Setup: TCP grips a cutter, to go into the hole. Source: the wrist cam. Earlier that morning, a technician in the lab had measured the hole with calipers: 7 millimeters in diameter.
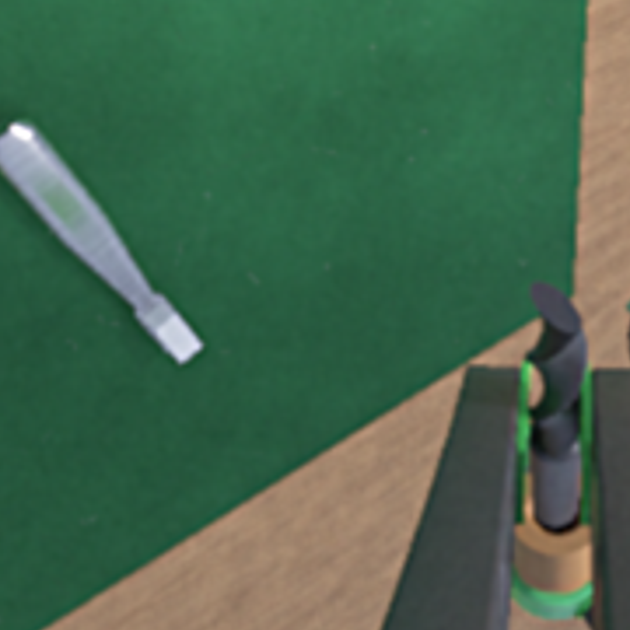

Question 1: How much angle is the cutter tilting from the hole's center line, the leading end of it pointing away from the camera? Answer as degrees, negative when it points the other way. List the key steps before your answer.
If it were straight, the cutter would be seen about 21° from end-on
It's seen about 16° from end-on
Its back end leans 21 - 16 = 5° closer to the camera, so its leading end points farther from the camera
Answer: 5
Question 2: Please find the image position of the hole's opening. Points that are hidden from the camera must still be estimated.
[557, 508]
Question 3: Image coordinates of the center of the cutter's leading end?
[554, 504]
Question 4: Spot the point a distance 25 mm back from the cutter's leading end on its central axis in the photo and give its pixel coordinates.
[555, 441]
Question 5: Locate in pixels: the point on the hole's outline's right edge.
[584, 509]
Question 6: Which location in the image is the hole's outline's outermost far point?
[558, 483]
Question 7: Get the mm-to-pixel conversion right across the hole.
7.7
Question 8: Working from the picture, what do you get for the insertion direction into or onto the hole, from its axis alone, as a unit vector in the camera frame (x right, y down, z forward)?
[-0.03, 0.54, 0.84]
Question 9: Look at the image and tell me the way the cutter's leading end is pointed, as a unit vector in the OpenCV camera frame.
[-0.02, 0.46, 0.89]
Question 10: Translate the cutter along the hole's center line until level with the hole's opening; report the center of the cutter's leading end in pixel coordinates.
[554, 516]
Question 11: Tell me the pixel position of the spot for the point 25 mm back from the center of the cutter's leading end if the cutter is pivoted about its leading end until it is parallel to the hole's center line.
[556, 419]
